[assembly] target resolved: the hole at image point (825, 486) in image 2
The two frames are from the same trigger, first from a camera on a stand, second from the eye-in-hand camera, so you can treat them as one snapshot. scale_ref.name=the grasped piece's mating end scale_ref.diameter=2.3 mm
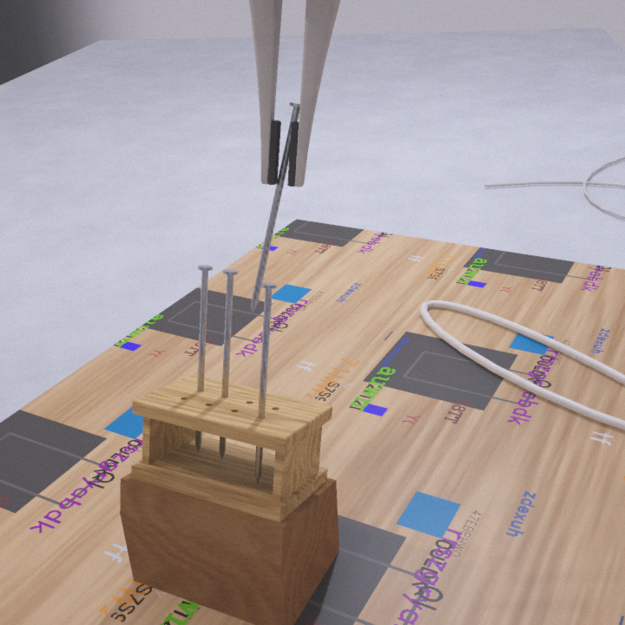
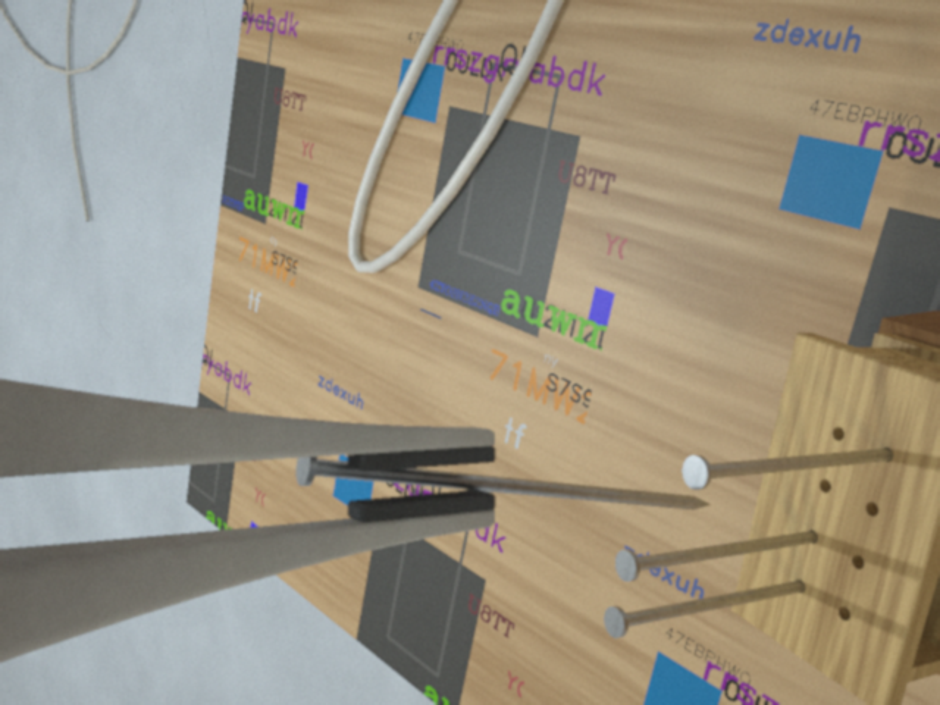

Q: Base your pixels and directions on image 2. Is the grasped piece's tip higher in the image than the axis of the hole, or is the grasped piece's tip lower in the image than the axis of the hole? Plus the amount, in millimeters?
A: lower, 0.8 mm

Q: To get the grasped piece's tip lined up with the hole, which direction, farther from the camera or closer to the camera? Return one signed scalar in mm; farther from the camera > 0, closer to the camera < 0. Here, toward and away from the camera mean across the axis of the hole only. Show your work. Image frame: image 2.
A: Image 2: tip at [709, 504], hole at [825, 486]
Image 1: tip at [252, 312], hole at [249, 402]
Let g be the gap along the axis, d the offset away from image 2's camera, and s the offset downward in image 2
s ≈ 0.8 mm
In image 2 it looks 18.4 mm out along the axis: 0.63 g + 0.78 d = 18.4
In image 1 it looks 30.7 mm out along the axis: 0.94 g + 0.34 d = 30.7
Solving: g = 34.1 mm, d = -3.9 mm
=> 3.9

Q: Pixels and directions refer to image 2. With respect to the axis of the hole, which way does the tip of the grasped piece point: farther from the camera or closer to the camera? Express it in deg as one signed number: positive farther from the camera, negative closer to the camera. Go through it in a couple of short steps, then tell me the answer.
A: If it were straight, the grasped piece would be seen about 45° from end-on
It's seen about 47° from end-on
Its rear end leans 47 - 45 = 2° farther from the camera, so its tip points closer to the camera
=> -2

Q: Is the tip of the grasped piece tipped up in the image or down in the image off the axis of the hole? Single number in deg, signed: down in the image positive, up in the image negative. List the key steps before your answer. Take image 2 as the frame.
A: Tip at [709, 504]
50 mm back along its center line: [442, 479]
If it were straight, that would be at [448, 535]
The difference has a component of 56.7 px up in the image
At about 7.25 px/mm, that's 56.7 / 7.25 = 7.8 mm
Its rear end leans asin(7.8 / 50) = 9° that way, so its tip points down in the image
=> 9
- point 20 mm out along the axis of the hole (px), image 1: [252, 348]
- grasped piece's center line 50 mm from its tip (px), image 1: [283, 167]
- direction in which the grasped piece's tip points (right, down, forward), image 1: [-0.22, 0.95, 0.20]
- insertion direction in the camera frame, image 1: [-0.07, 0.97, 0.23]
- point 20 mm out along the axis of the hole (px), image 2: [750, 494]
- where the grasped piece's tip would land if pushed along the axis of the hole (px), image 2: [843, 488]
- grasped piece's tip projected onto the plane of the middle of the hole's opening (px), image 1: [247, 406]

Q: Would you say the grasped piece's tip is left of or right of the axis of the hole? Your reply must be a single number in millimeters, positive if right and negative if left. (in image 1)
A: -0.8

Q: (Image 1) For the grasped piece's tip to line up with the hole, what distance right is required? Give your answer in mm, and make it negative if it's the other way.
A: 0.8

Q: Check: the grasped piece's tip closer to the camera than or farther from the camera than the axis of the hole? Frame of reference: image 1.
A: closer

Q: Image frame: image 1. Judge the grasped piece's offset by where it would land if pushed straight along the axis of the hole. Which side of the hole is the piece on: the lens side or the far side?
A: the lens side
